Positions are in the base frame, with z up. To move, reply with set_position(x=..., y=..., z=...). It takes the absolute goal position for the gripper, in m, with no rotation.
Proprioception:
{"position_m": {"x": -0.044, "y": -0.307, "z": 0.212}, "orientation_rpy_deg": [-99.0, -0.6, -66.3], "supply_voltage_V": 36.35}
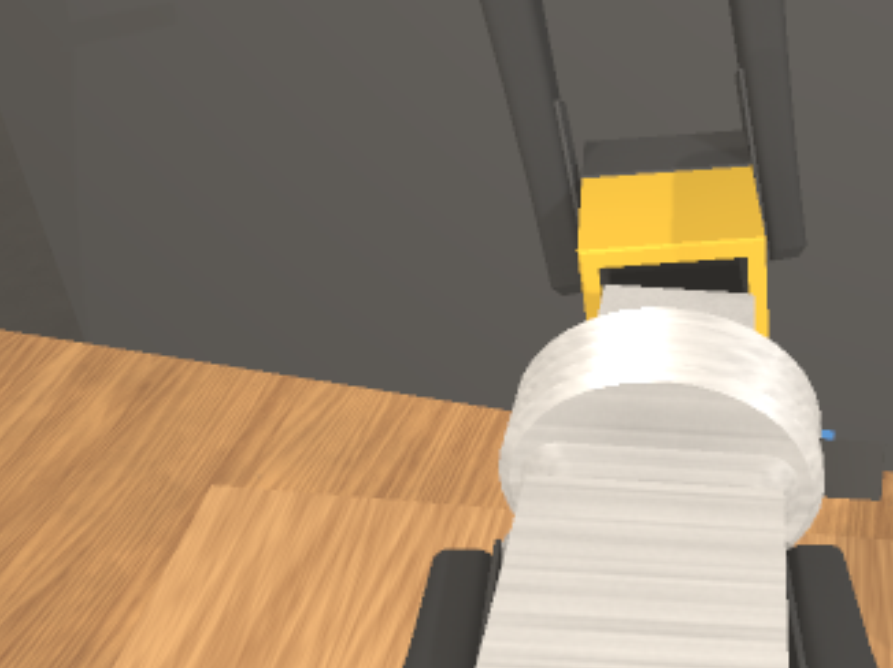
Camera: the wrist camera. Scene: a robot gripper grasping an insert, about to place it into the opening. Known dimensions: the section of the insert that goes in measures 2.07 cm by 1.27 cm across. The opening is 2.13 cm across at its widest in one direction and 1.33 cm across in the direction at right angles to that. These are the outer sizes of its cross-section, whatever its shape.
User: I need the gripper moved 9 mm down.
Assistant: set_position(x=-0.044, y=-0.307, z=0.203)
